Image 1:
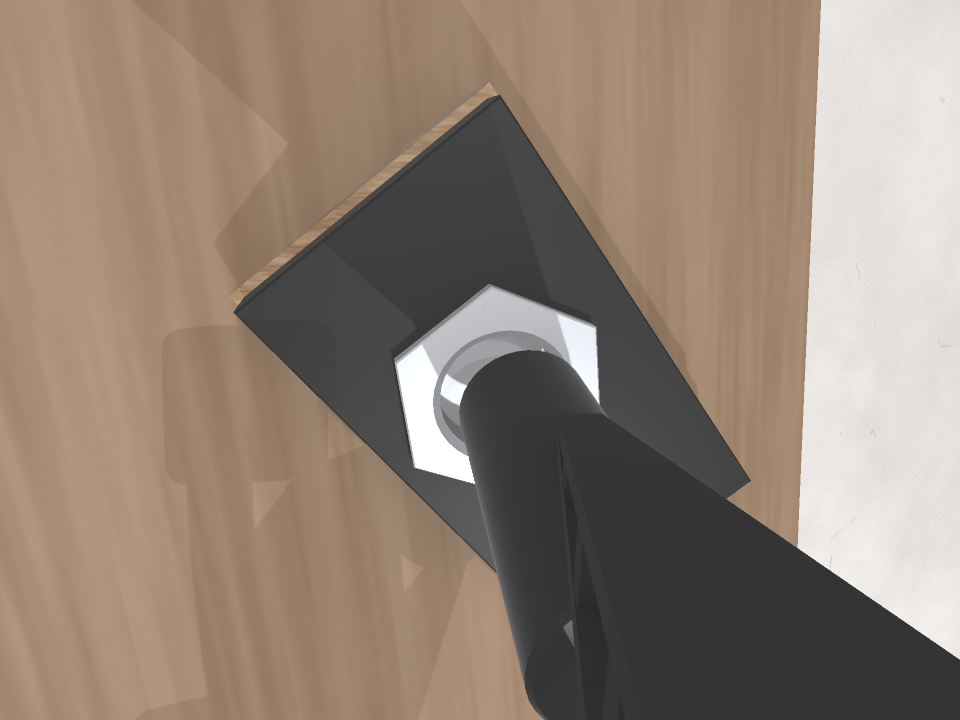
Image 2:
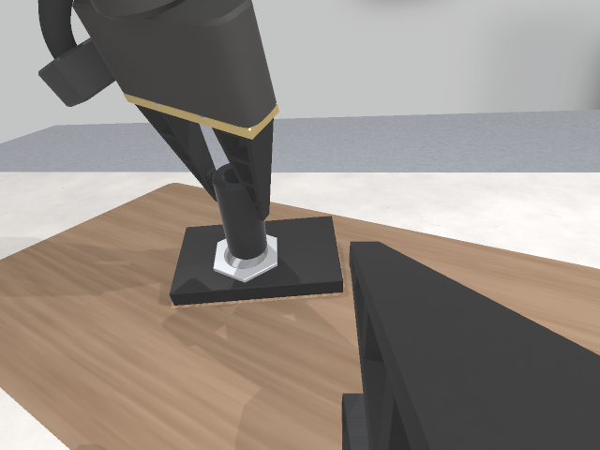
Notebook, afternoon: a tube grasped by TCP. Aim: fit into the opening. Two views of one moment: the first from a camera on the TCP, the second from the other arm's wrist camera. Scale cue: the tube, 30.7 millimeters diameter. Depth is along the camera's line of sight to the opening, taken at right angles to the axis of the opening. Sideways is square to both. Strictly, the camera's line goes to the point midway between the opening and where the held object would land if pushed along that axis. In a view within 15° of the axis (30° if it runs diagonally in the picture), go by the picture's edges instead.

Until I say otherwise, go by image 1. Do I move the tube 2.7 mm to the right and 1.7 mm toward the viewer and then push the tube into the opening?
No. That move goes the wrong way. Tilt the tube's back end 3.8° to the right and 2.8° toward the viewer, pivoting on its tip. Move the tube 2.7 mm to the left and 1.7 mm toward the viewer. Then slide it straight in.
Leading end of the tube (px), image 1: [523, 409]
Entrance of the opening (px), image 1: [504, 399]
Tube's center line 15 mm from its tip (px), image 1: [539, 443]
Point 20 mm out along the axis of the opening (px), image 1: [525, 436]
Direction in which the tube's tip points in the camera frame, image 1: [-0.16, -0.42, 0.90]
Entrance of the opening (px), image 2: [246, 252]
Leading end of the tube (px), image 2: [247, 244]
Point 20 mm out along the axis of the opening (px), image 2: [242, 233]
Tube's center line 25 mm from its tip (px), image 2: [243, 222]
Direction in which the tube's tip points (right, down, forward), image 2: [0.02, 0.69, 0.72]
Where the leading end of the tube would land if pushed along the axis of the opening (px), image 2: [248, 249]
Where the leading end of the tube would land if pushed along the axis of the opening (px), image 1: [517, 398]
